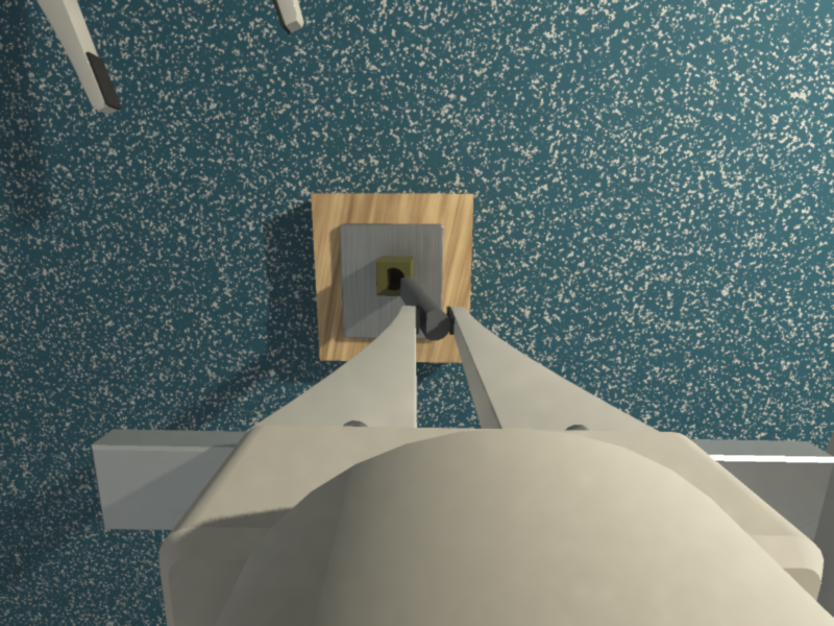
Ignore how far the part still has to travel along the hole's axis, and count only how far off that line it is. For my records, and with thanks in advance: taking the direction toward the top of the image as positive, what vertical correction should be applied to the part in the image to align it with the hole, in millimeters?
+4.3 mm

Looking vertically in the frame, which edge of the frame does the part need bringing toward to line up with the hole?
The top edge

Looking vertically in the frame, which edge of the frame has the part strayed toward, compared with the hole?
The bottom edge

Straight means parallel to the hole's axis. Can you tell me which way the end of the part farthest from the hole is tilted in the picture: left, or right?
Right

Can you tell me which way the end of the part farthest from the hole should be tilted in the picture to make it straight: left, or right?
Left

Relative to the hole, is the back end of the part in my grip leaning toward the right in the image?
Yes

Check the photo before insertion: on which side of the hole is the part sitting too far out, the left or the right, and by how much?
The right, 7.6 mm
